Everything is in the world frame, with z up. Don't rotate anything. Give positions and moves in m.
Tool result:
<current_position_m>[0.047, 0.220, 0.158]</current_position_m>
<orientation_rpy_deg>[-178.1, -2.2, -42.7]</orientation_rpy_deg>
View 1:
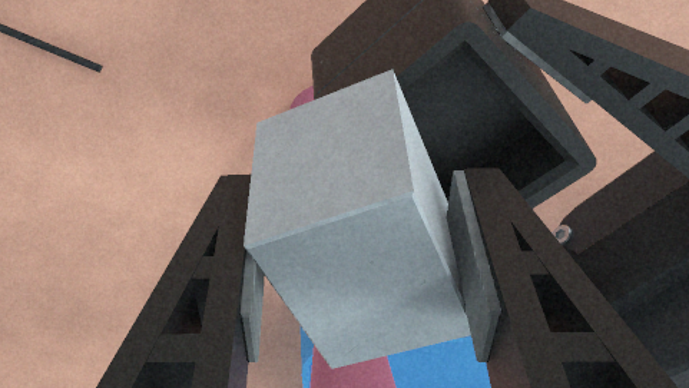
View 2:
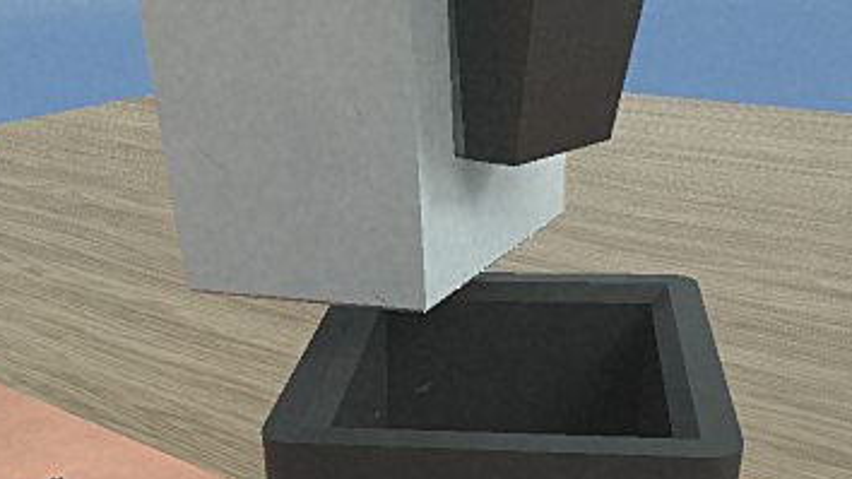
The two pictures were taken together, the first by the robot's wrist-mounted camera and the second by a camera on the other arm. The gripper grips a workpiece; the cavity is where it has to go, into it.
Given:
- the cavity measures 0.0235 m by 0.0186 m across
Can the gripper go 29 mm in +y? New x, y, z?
[0.047, 0.249, 0.158]

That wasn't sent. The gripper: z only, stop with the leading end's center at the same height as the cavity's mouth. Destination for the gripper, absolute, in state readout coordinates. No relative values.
[0.047, 0.220, 0.155]
